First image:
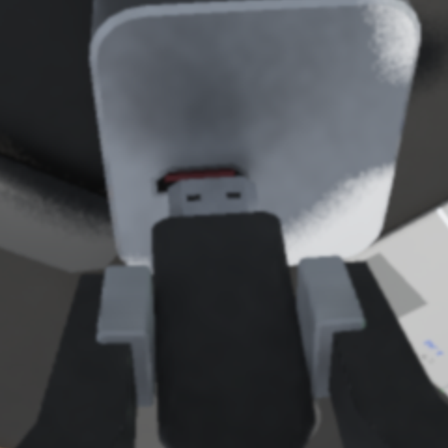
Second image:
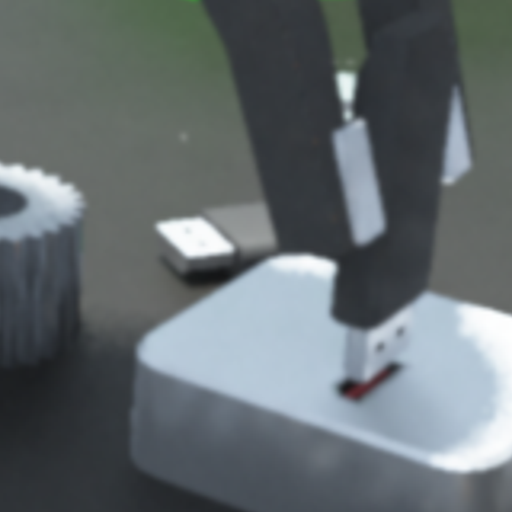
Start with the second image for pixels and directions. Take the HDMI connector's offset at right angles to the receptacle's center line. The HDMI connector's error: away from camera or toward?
Away from the camera.
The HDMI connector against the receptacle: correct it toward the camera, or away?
toward the camera
